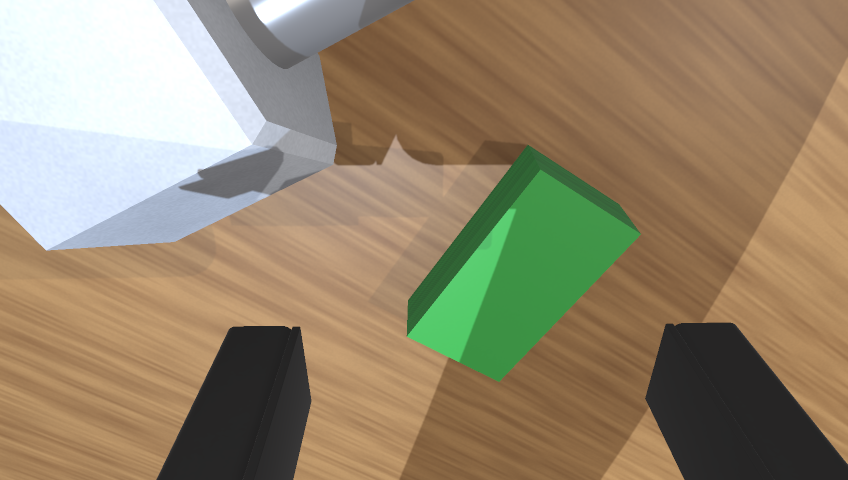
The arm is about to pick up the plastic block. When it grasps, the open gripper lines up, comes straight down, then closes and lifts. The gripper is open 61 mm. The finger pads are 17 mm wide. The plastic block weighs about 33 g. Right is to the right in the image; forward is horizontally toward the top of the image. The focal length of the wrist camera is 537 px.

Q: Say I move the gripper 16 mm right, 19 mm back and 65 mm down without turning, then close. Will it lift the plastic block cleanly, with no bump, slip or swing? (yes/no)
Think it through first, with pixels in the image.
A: Open fingertips: (407, 262) and (612, 260)
Their height above the table: 4 mm
Way in: clear.
The fingers overlap it by 14 mm from their tips.
Width at the pads: 50 mm
Once gripped, the pads press on it about 5° from head-on.
Weight: about 33 g
Center of mass: (512, 270), 0 mm horizontally from the middle of where it's gripped
The pads can hold that.
Answer: yes

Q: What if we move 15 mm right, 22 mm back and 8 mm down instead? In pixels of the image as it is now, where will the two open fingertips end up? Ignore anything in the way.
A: (396, 417) and (687, 415)

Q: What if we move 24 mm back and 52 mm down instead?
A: (349, 300) and (566, 299)

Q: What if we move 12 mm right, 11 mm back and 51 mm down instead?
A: (389, 262) and (616, 261)

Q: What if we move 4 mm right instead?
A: (327, 364) and (675, 361)
